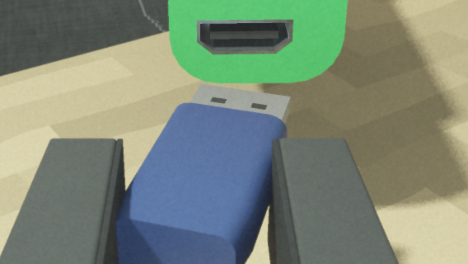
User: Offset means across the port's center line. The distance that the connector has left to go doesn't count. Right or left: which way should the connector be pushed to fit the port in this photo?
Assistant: It should be pushed to the right.

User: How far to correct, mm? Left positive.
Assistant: -1 mm

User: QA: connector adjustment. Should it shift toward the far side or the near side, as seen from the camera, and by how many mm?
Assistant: Near side, 6 mm

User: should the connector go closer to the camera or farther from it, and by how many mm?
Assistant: closer to the camera, 6 mm

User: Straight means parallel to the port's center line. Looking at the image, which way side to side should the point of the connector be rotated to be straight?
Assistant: Left

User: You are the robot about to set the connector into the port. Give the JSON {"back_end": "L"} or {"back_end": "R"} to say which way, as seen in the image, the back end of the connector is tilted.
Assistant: {"back_end": "L"}

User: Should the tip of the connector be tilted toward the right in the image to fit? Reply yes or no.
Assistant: no
